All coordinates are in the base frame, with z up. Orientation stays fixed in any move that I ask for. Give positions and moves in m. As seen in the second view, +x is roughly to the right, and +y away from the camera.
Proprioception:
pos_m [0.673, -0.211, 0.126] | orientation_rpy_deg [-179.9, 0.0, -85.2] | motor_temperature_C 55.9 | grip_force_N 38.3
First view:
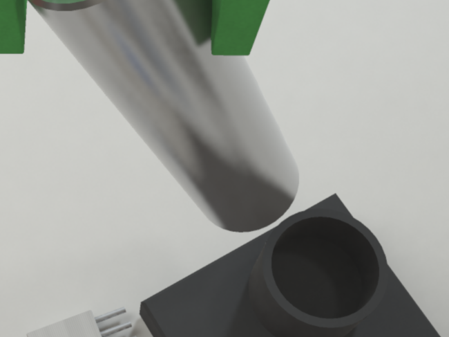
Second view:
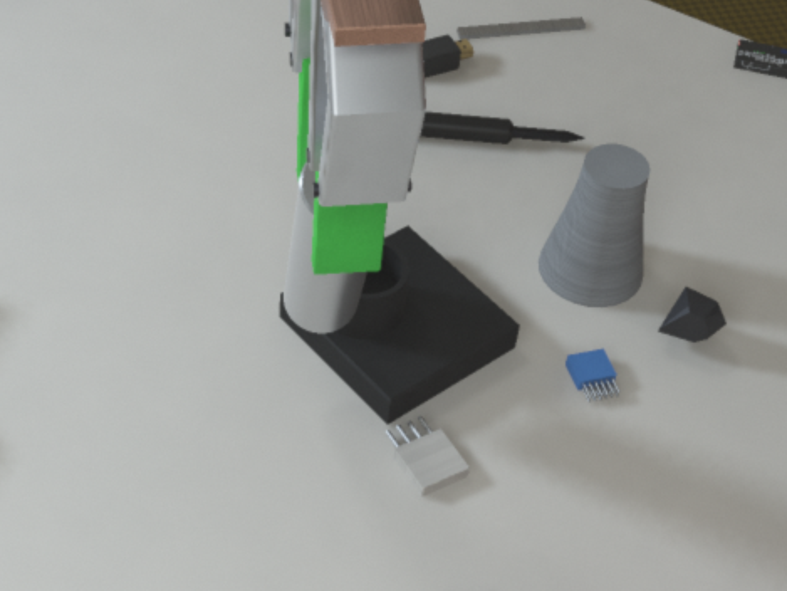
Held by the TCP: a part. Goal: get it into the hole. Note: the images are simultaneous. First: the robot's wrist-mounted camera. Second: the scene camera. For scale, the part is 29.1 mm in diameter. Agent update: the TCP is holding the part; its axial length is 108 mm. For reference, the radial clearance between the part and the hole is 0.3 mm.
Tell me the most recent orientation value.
[-179.9, 0.0, -85.2]
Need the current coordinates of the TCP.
[0.673, -0.211, 0.126]
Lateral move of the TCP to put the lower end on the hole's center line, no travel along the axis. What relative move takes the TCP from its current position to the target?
[0.020, 0.024, 0.000]
